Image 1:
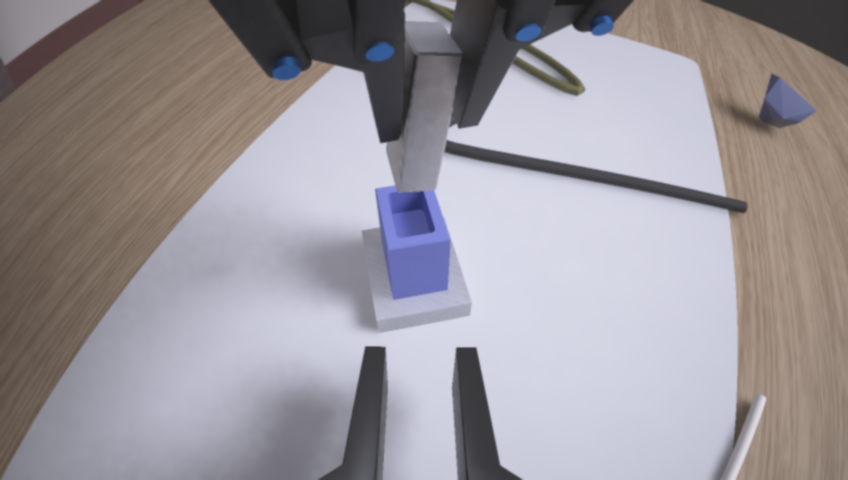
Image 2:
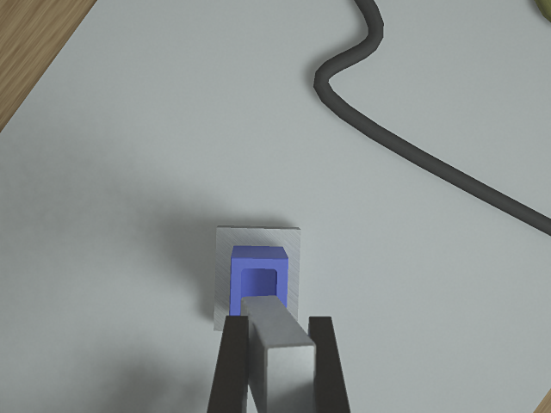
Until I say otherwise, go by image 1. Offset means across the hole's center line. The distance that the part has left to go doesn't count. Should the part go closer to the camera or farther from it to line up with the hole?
Farther
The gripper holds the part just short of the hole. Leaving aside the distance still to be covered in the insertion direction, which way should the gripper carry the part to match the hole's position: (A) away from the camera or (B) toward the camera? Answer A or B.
A
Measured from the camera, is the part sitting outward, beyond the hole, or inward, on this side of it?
Inward
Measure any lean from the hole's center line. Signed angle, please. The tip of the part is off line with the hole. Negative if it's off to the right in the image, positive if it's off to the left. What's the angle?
8°
